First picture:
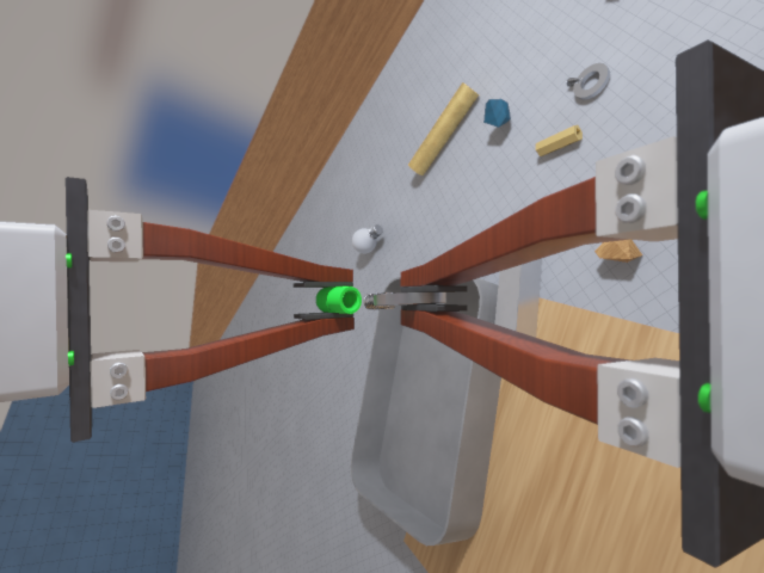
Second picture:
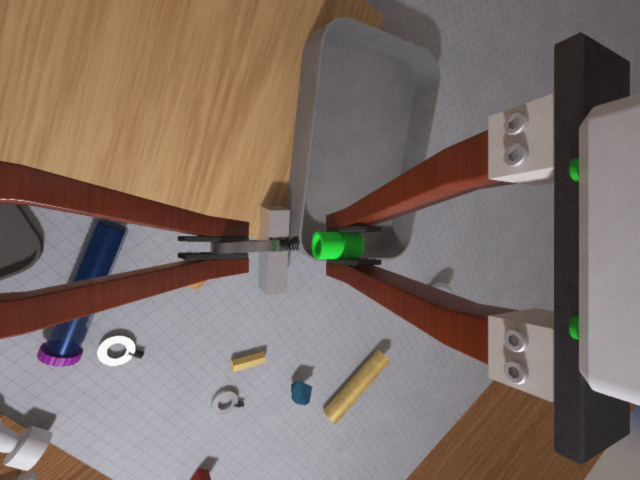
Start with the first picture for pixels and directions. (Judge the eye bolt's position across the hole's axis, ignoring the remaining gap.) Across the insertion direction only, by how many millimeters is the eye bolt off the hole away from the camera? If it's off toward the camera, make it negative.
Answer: +5.3 mm
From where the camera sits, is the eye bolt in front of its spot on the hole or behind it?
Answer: behind
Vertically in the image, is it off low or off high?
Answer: Low
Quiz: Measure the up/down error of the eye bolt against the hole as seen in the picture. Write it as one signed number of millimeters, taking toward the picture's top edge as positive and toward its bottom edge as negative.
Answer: -0.8 mm
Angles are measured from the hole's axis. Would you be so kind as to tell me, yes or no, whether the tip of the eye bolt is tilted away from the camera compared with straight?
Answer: No
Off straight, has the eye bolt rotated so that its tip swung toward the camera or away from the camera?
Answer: Toward the camera
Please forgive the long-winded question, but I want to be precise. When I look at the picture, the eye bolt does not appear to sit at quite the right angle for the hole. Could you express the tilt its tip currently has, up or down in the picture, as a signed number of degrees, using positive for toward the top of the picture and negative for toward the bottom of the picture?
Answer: -3.1°
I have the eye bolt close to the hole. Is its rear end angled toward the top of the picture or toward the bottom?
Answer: Top
